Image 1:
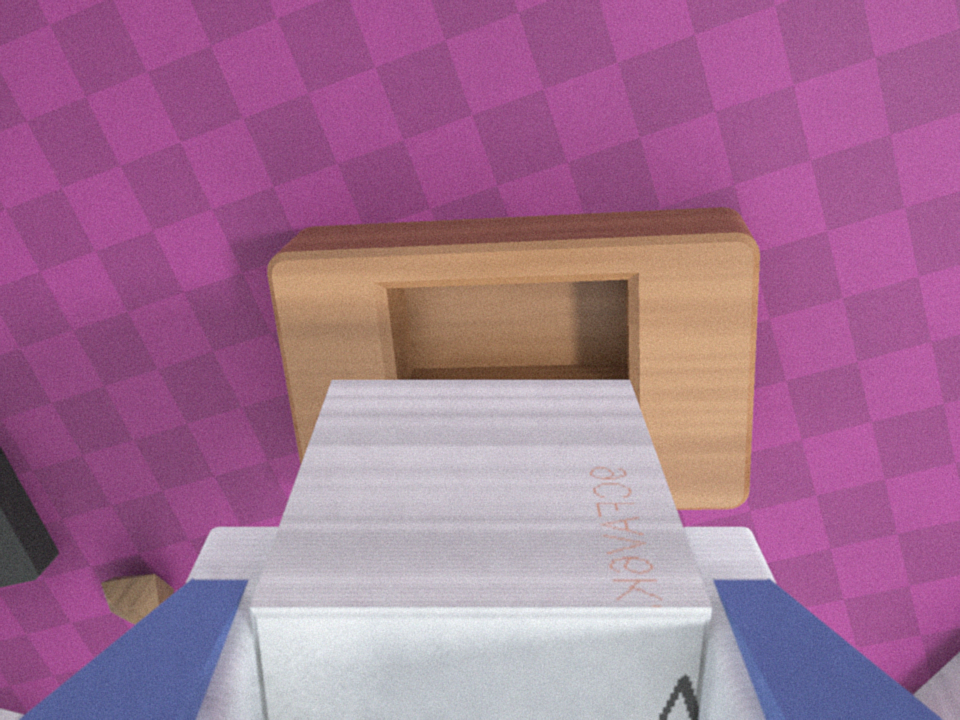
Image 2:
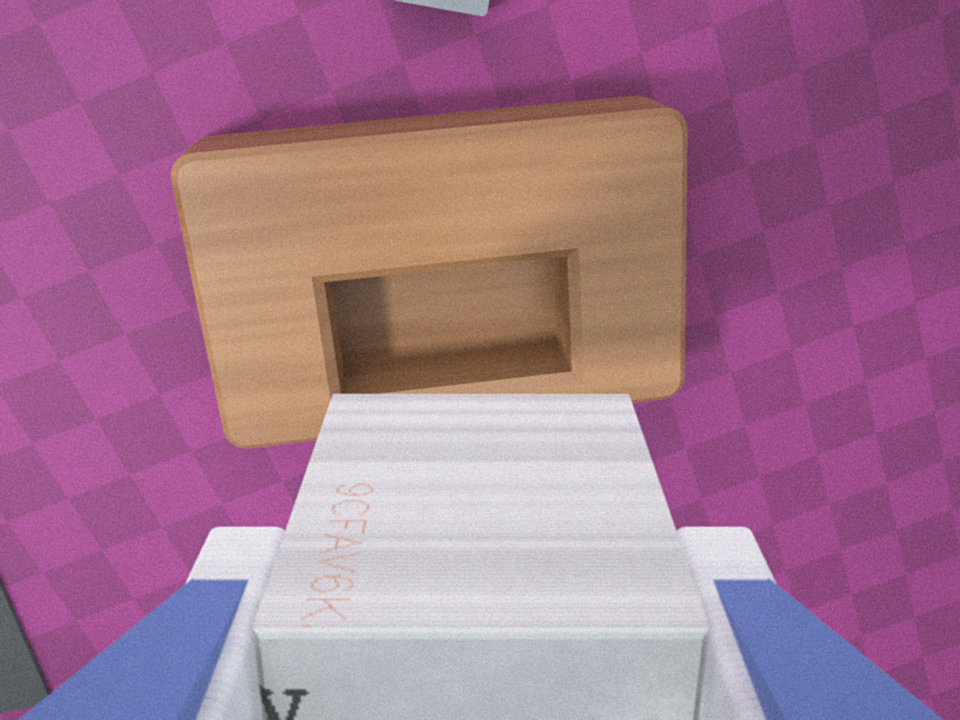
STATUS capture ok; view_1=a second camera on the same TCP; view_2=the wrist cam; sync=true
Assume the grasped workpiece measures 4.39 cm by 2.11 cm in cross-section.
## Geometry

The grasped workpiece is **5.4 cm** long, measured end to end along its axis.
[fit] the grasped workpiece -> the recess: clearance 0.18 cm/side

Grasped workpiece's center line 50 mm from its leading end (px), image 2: [480, 686]
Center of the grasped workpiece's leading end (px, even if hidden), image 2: [480, 454]
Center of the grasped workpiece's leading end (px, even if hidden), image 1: [480, 441]
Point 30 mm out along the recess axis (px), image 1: [493, 414]
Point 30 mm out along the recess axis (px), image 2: [468, 394]
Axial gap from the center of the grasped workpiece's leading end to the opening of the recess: 45 mm
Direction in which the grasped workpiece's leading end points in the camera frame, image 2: [0.00, -0.39, 0.92]
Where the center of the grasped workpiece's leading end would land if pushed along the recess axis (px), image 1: [506, 331]
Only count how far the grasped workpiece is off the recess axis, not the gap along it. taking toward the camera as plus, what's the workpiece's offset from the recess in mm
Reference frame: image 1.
+3 mm
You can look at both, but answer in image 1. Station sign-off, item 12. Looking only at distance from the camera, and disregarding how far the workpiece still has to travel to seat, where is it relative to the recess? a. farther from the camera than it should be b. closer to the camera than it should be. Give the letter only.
b
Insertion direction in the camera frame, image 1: [0.11, -0.40, 0.91]
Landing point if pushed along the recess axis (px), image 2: [455, 346]
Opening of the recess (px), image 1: [508, 346]
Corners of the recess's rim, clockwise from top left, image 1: [384, 291], [628, 282], [630, 399], [398, 404]
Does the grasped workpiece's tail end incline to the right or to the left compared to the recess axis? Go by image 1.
Right
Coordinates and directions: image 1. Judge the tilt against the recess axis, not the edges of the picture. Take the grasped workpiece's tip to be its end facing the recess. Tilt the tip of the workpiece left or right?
Right
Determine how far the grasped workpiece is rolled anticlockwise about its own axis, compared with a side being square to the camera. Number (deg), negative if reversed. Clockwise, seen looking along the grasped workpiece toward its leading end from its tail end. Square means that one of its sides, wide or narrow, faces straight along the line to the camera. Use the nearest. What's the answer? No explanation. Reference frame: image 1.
0
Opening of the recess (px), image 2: [453, 331]
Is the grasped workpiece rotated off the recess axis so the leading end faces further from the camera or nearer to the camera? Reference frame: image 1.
Further
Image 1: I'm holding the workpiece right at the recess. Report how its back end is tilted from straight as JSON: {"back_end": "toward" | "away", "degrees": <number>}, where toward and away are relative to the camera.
{"back_end": "toward", "degrees": 2}
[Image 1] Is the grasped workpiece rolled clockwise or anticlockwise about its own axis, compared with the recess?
Clockwise
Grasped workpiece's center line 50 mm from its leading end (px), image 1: [480, 669]
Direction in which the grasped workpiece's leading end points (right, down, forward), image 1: [0.00, -0.39, 0.92]
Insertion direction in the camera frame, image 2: [-0.11, -0.38, 0.92]
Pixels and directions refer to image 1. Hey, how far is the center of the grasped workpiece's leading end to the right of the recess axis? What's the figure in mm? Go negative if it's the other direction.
-1
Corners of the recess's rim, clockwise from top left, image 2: [323, 285], [569, 259], [574, 375], [341, 402]
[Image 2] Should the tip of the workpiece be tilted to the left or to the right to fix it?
The tip should be tilted to the left.
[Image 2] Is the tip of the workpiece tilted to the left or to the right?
The tip is tilted to the right.
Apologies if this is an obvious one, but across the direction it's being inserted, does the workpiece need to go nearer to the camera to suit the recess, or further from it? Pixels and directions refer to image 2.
nearer
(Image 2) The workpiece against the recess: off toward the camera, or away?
away
